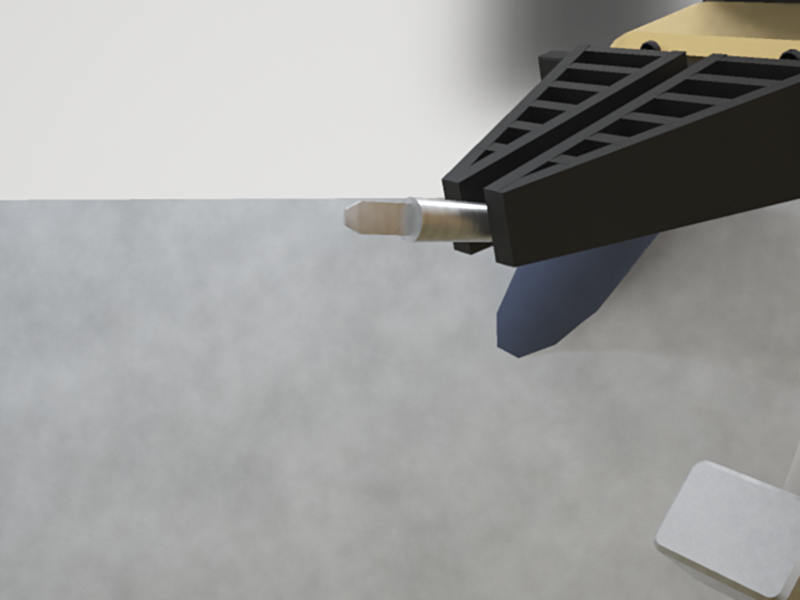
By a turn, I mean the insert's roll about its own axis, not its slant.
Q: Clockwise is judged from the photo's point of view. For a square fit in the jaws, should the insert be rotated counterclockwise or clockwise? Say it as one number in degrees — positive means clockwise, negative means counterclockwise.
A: 11.6
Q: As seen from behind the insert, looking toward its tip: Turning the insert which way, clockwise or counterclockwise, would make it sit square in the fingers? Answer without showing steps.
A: Counterclockwise
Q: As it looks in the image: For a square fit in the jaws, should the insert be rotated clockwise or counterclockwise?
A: Clockwise
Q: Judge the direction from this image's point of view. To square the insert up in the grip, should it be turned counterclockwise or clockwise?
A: Clockwise
